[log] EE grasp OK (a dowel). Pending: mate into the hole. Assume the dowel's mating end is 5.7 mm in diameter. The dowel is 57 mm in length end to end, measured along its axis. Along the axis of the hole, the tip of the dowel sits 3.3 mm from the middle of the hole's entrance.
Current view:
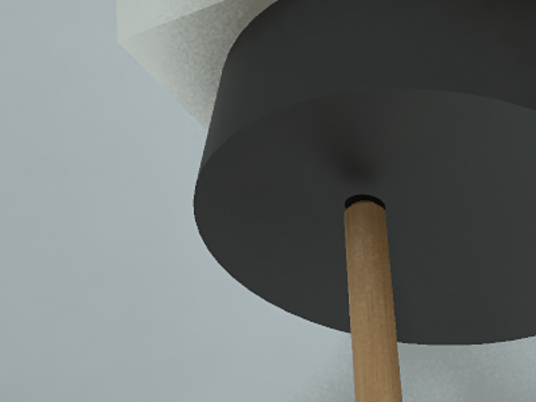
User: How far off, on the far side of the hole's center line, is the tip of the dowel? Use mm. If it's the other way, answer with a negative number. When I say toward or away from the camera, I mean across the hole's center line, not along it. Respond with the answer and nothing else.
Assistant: -4.6
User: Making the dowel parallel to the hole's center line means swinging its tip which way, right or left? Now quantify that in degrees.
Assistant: 8° right
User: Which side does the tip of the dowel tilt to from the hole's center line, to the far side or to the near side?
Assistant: near side
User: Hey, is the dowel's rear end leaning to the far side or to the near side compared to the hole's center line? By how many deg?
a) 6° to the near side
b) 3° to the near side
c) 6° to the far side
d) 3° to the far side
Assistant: d
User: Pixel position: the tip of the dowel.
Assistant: (364,208)
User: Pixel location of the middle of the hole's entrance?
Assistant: (364,206)
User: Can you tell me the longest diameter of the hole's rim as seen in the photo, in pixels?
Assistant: 41
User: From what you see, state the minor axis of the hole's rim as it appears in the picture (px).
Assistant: 23
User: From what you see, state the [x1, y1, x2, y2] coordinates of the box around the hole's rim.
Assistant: [344, 194, 385, 217]
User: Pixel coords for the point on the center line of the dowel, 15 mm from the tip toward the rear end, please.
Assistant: (371,312)
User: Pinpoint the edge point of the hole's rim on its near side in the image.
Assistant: (365,194)
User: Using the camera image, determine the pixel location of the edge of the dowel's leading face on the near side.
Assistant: (364,200)
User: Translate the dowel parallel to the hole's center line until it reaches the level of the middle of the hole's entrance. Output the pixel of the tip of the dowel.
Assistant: (365,188)
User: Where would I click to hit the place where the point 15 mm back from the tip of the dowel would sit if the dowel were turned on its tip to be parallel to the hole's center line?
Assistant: (355,308)
